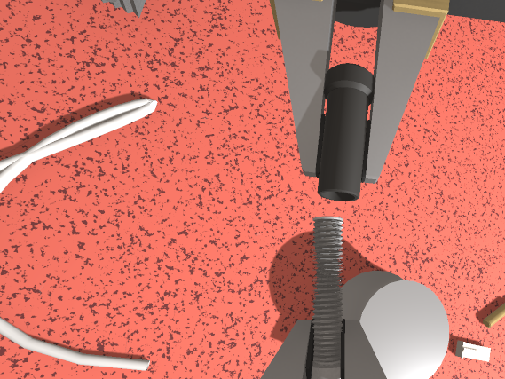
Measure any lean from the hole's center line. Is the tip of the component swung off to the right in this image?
No.

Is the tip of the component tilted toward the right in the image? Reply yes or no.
no

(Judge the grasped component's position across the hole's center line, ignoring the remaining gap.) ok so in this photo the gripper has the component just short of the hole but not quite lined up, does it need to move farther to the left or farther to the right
farther to the right
